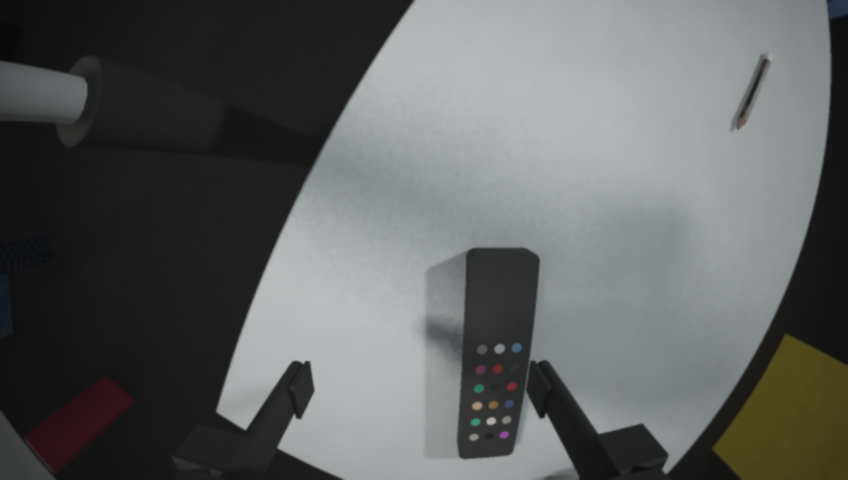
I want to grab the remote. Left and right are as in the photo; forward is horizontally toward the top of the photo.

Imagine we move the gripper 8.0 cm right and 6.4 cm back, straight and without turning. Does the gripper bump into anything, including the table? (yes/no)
no

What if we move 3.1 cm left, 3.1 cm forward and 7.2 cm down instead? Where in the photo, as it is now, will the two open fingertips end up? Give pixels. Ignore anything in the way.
(293, 265) and (444, 267)

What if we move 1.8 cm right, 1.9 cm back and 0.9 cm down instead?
(360, 402) and (552, 395)
